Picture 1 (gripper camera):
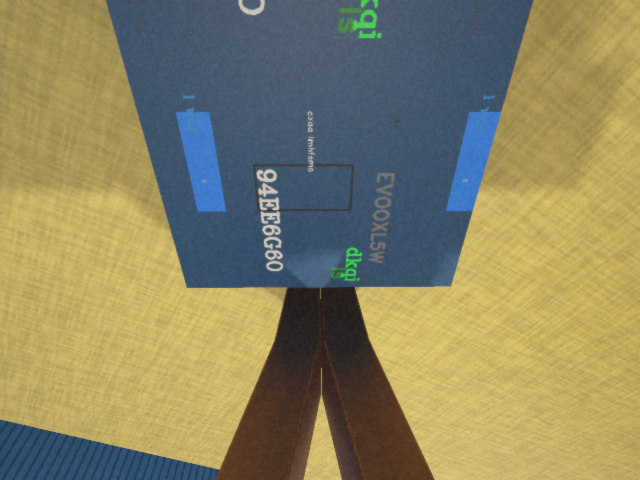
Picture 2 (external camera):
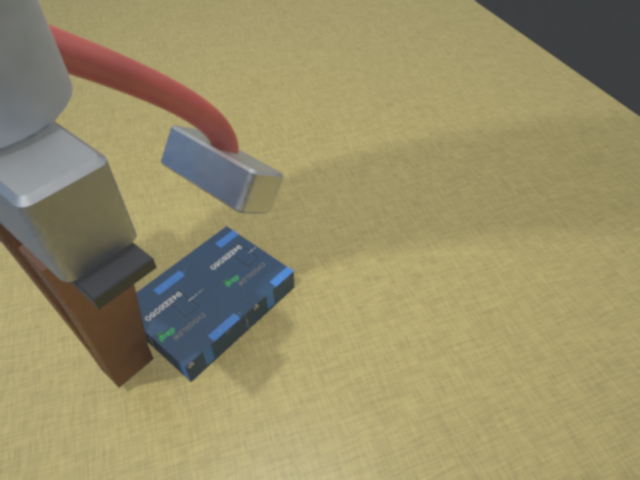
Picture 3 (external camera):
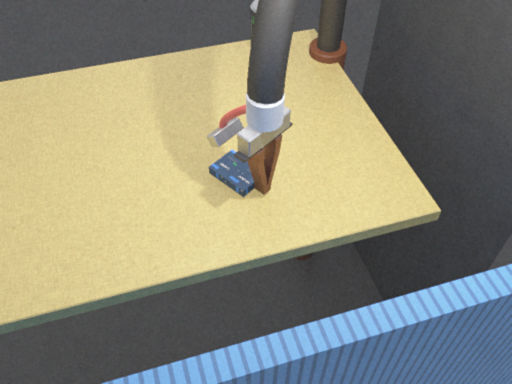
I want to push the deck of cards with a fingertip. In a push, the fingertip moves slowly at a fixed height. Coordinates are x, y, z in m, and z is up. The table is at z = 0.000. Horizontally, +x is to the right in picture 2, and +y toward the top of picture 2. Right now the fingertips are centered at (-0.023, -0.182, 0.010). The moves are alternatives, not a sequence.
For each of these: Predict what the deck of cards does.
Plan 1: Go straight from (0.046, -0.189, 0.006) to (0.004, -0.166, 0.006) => It slides, and turns clockwise by about 25° (seen from above).
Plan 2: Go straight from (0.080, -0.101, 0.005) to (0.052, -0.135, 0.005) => It slides, and turns clockwise by about 15° (seen from above).
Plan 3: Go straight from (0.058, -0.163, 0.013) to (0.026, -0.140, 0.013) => It slides along with almost no turn.
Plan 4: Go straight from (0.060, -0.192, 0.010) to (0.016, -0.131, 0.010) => It slides along with almost no turn.
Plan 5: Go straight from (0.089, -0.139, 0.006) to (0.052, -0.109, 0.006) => It slides, and turns counterclockwise by about 25° (seen from above).
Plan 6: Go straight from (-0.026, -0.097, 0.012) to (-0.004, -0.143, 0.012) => It slides, and turns counterclockwise by about 20° (seen from above).
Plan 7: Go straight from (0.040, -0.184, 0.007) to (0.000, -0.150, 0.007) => It slides, and turns clockwise by about 30° (seen from above).
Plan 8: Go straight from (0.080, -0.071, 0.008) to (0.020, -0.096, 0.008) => It slides, and turns counterclockwise by about 15° (seen from above).
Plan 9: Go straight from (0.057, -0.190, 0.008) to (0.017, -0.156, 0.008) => It slides, and turns clockwise by about 10° (seen from above).
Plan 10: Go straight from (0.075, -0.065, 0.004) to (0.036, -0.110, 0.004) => It slides along with almost no turn.
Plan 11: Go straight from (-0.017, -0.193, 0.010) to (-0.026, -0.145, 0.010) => It slides, and turns clockwise by about 20° (seen from above).
